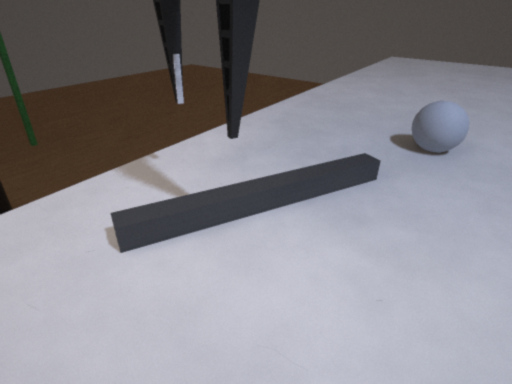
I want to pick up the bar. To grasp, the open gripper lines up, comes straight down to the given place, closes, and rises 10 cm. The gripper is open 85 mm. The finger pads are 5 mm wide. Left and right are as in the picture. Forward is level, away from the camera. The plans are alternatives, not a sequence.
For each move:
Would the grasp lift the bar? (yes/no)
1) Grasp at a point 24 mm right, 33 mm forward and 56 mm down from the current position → no
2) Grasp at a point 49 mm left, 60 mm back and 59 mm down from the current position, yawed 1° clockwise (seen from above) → yes
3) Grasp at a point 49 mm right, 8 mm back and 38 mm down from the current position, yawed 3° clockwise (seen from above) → no
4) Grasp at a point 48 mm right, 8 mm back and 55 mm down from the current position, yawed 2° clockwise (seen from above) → yes
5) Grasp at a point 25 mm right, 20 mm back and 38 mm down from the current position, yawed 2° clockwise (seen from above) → no
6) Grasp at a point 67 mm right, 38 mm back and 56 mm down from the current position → no
